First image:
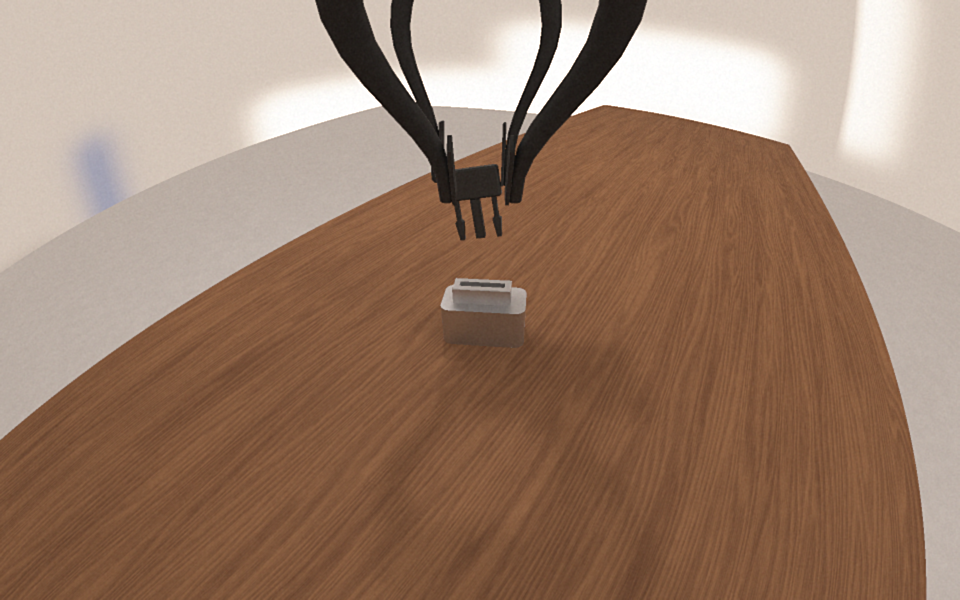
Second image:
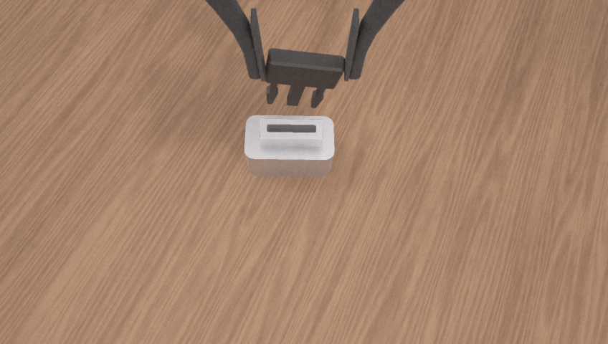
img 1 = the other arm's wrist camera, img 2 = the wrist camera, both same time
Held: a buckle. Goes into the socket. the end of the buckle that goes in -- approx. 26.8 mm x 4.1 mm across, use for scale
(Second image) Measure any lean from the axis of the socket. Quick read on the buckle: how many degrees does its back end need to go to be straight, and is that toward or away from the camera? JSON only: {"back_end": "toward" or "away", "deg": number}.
{"back_end": "away", "deg": 7}
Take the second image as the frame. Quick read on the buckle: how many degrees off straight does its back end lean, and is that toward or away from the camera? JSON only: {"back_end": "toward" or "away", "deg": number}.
{"back_end": "toward", "deg": 7}
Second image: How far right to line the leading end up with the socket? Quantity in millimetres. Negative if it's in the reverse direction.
-0.2
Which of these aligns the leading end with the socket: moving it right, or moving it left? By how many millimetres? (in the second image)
0.2 mm left
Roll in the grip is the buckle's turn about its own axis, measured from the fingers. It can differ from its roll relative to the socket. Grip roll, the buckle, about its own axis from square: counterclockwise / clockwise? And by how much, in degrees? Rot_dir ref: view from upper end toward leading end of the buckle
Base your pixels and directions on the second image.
1 deg clockwise
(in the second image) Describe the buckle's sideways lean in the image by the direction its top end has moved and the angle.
Right, 9°
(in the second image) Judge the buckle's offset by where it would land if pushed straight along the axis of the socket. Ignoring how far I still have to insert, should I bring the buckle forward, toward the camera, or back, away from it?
I should bring it back.
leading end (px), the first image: [481, 237]
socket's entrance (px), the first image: [482, 284]
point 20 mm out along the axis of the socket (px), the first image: [481, 255]
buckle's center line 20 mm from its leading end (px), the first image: [475, 204]
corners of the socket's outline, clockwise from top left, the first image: [460, 281], [505, 283], [504, 287], [459, 285]
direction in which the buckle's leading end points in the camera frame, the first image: [0.15, 0.88, 0.44]
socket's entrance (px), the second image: [291, 128]
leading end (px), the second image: [292, 102]
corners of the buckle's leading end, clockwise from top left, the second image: [267, 96], [316, 100], [316, 108], [267, 104]
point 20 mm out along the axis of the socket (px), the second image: [291, 110]
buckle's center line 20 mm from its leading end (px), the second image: [298, 83]
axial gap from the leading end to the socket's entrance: 30.9 mm
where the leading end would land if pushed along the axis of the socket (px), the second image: [291, 131]
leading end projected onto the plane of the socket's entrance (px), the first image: [482, 282]
